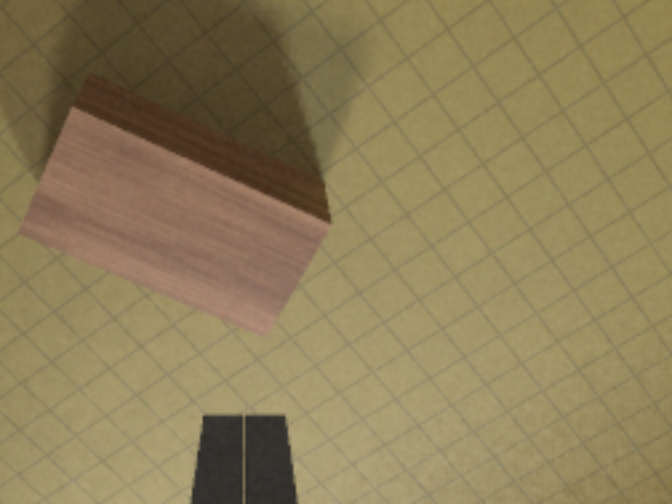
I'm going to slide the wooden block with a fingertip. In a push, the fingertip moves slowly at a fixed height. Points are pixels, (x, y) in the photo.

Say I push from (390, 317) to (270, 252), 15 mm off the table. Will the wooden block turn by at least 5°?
No
